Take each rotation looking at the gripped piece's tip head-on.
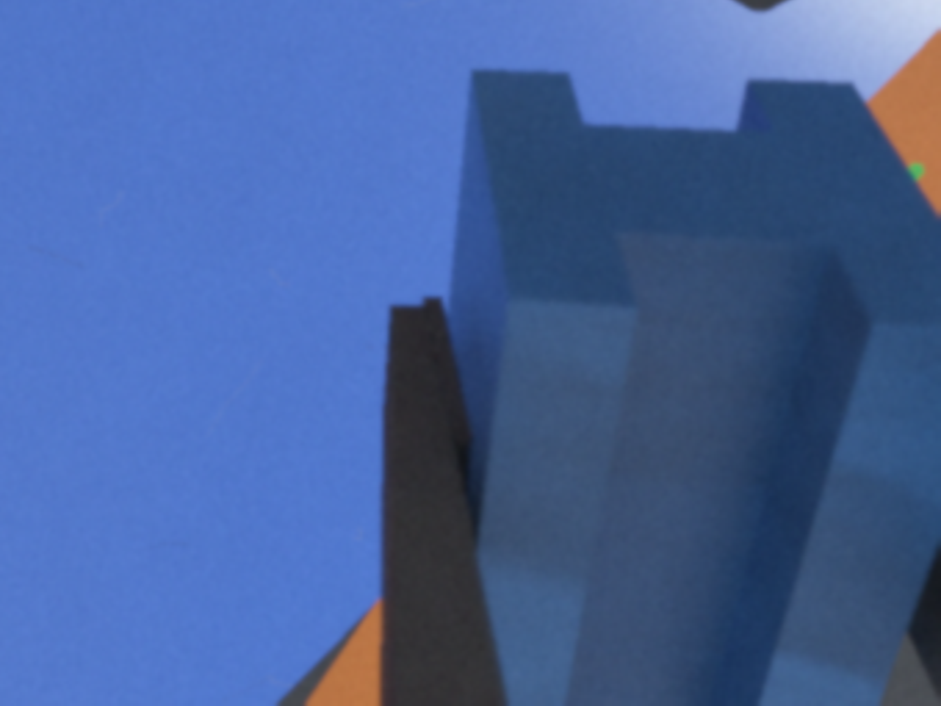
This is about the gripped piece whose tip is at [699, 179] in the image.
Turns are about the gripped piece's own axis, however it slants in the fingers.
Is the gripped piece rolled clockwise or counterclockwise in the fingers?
Clockwise
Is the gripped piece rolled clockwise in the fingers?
Yes
